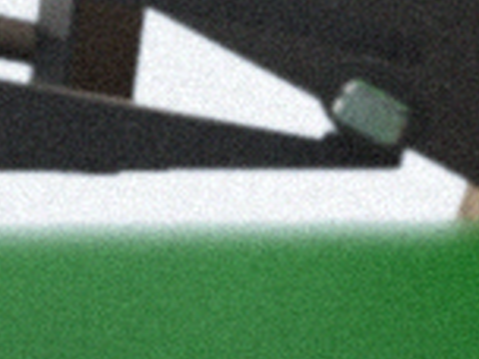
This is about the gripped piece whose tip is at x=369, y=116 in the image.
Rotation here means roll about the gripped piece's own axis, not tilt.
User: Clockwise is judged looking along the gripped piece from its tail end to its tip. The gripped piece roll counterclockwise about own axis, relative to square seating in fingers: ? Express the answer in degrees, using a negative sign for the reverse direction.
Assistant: 19
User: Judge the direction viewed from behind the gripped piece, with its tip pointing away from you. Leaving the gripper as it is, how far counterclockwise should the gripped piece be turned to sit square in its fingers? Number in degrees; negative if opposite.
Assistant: -19
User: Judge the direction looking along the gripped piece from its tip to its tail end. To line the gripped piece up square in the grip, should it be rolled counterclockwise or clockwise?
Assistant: counterclockwise
